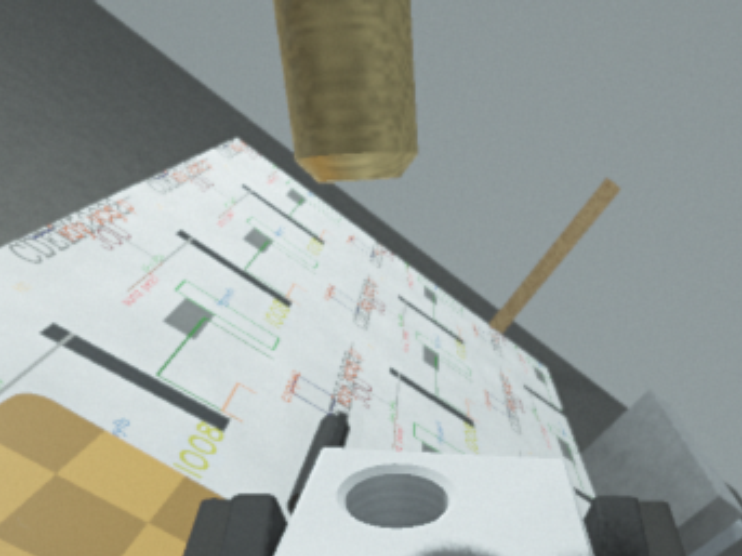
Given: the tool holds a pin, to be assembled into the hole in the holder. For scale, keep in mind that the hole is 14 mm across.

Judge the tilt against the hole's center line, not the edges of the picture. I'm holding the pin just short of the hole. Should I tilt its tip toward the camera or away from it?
Away from the camera.
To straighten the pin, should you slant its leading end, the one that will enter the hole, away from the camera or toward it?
away
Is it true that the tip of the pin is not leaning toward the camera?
No
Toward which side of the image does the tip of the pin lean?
Right
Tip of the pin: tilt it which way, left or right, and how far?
4° to the left
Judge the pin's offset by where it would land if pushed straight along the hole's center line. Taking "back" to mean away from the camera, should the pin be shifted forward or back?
forward
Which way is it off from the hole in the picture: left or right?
Left
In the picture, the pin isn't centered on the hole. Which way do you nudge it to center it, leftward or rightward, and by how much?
Rightward, 4 mm
